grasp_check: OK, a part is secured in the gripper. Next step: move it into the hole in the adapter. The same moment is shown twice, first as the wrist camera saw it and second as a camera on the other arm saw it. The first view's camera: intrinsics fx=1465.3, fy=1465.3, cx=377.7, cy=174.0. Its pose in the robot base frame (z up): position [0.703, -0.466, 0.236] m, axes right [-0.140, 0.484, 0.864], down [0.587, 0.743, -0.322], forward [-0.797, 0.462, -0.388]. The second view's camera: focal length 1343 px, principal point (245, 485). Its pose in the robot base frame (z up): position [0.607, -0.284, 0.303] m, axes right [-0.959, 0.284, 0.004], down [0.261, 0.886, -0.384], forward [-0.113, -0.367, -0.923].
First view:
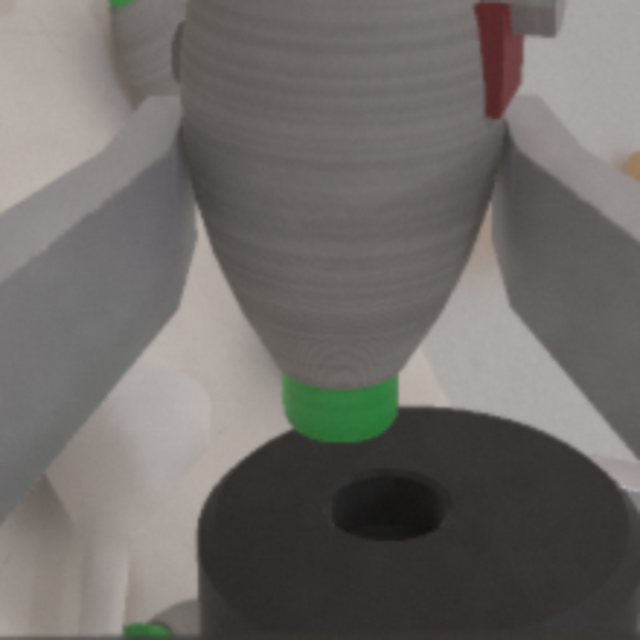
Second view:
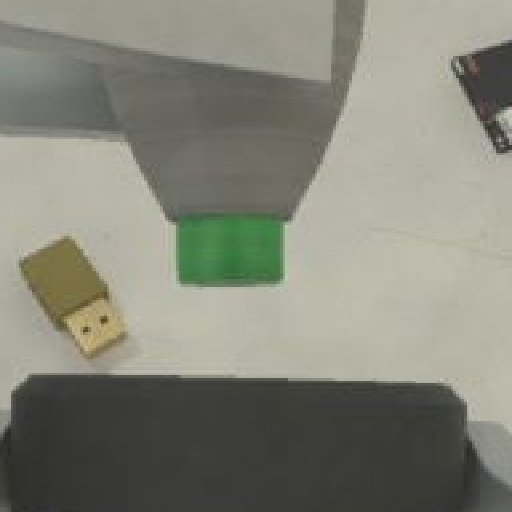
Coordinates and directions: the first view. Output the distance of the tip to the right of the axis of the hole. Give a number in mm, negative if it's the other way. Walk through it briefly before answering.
Tip at (340, 412), hole at (387, 503)
Gap along the axis ≈ 12.0 mm
Pushed straight in, it lands at (340, 500)
Its miss has a component of 47.3 px to the left
Scale that way ≈ 8.36 px/mm
Offset = 47.3 / 8.36 = 5.7 mm
=> -5.7

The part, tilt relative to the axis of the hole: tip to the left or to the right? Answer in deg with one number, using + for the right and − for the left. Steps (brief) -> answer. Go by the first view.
Tip at (340, 412)
30 mm back along its center line: (343, 175)
If it were straight, that would be at (341, 171)
The difference has a component of 2.5 px to the right
At about 9.14 px/mm, that's 2.5 / 9.14 = 0.3 mm
Its back end leans asin(0.3 / 30) = 1° that way, so its tip points to the left
=> -1
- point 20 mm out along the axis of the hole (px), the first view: (389, 353)
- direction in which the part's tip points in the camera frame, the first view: [-0.02, 0.92, 0.38]
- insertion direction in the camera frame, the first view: [-0.01, 0.94, 0.35]
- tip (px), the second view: (230, 283)
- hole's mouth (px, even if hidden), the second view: (237, 379)
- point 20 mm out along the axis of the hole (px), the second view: (241, 212)
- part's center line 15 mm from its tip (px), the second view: (229, 161)
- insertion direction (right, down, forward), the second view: [-0.02, 1.00, 0.07]
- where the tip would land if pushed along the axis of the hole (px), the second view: (228, 380)

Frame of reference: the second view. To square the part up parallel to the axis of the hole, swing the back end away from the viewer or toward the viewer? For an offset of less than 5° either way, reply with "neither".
neither
